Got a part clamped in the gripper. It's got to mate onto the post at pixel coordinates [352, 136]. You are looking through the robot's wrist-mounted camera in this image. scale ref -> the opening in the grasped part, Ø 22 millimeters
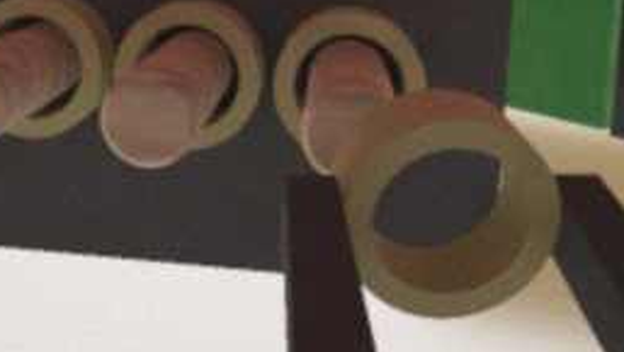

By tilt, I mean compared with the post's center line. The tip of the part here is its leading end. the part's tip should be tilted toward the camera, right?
no

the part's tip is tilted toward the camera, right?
yes

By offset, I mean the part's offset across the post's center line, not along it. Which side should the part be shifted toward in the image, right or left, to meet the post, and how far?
Left, 10 mm

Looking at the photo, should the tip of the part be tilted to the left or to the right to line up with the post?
To the right.

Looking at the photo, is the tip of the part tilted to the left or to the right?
To the left.

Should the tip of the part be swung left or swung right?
It should be swung right.

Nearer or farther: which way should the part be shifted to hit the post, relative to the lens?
Nearer

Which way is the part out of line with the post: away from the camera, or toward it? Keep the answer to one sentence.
It is out of line away from the camera.
